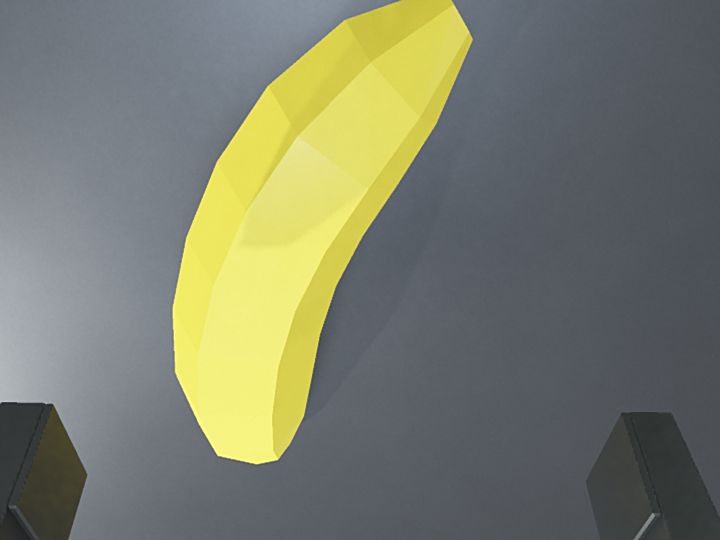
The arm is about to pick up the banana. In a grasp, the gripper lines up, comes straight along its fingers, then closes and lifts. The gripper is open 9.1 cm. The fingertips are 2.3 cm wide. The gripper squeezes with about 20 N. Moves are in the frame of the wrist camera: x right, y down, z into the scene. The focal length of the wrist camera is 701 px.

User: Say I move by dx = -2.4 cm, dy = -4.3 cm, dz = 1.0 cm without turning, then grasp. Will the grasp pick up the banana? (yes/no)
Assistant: no

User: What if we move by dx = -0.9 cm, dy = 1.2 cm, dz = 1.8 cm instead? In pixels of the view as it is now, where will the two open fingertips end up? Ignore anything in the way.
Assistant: (66, 479) and (526, 485)

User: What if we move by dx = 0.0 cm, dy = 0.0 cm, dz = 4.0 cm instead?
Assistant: (144, 396) and (541, 402)
